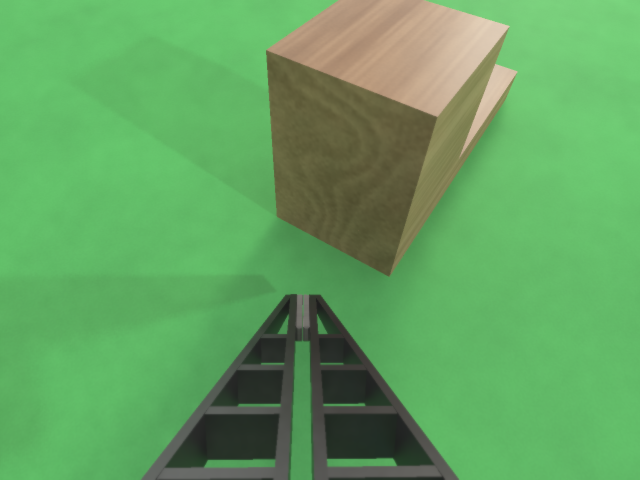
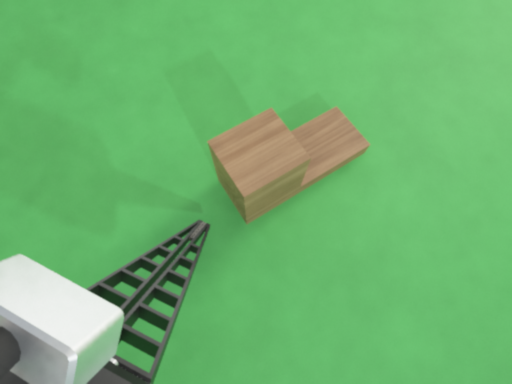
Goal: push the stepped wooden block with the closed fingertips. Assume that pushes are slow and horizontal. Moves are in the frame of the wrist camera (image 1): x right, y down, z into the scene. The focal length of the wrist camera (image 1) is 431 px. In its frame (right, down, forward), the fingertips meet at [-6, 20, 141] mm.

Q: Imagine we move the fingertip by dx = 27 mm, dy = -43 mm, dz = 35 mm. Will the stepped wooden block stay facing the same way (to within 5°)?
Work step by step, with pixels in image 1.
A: The push goes from [303, 300] to [373, 183].
In image 1, it goes mostly up.
The center of mass is at [395, 125]. Projected to the push's height, it's at [388, 158].
The push's line passes through the center of mass.
Pushing up, through the center of mass, slides it with almost no turn.
Answer: Yes.
